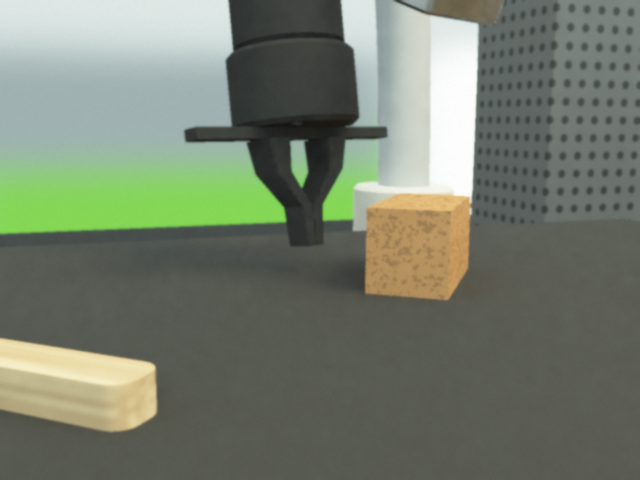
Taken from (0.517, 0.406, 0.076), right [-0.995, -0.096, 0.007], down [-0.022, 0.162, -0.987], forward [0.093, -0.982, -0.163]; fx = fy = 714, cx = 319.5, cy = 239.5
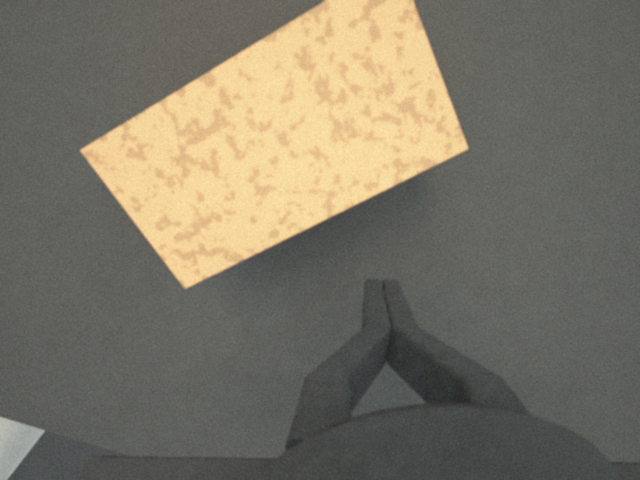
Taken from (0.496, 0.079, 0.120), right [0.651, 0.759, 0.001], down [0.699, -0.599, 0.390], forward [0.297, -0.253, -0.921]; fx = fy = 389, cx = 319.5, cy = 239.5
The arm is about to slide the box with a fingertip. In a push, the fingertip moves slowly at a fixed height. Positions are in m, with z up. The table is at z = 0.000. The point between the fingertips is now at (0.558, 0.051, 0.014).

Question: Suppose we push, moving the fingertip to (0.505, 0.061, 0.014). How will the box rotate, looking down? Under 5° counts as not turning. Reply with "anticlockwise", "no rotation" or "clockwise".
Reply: no rotation
